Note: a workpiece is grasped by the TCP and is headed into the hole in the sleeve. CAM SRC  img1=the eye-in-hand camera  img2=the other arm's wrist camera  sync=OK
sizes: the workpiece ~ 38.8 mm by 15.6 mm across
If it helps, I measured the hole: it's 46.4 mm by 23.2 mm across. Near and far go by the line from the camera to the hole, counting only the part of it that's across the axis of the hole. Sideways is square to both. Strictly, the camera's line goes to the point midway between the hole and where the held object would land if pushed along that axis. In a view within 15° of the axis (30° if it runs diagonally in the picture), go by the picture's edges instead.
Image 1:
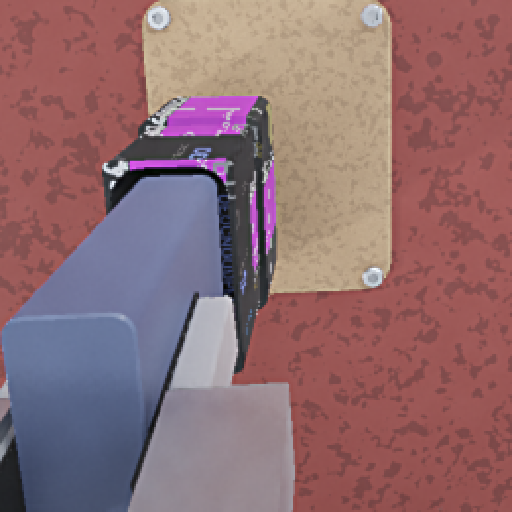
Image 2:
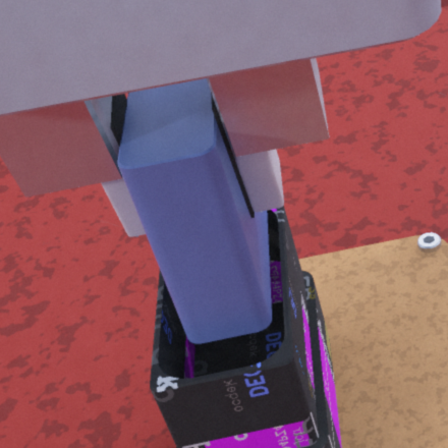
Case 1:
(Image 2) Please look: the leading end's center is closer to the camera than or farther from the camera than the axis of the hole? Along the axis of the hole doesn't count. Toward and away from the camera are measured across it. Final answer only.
Farther
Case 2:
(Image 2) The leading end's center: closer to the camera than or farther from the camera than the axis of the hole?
Farther
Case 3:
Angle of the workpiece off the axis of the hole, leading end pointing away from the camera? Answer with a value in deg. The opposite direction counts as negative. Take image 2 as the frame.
0
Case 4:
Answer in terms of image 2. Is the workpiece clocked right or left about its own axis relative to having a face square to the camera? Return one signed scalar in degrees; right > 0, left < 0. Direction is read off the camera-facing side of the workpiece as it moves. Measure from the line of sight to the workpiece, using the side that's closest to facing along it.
-12
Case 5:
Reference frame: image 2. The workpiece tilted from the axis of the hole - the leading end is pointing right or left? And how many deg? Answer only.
0 deg
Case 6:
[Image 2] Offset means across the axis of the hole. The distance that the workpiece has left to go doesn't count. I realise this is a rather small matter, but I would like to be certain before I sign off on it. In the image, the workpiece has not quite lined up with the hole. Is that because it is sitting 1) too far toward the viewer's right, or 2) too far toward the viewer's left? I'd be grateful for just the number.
1
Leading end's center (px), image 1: [182, 265]
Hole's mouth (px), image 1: [175, 273]
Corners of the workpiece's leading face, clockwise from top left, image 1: [135, 176], [216, 174], [226, 348], [150, 352]
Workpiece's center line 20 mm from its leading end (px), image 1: [145, 336]
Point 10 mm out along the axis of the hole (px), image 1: [158, 305]
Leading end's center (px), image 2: [230, 268]
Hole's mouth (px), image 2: [222, 284]
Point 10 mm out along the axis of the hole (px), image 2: [208, 246]
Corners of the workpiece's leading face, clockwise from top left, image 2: [193, 215], [266, 200], [272, 330], [187, 347]
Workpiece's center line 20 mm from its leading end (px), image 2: [203, 189]
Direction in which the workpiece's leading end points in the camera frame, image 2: [0.10, 0.78, 0.62]
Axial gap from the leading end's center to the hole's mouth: 1.4 mm
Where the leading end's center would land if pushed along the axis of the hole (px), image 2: [231, 273]
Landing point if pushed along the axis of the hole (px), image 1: [184, 261]
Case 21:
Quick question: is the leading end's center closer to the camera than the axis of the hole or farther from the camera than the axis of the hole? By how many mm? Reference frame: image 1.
3.2 mm closer
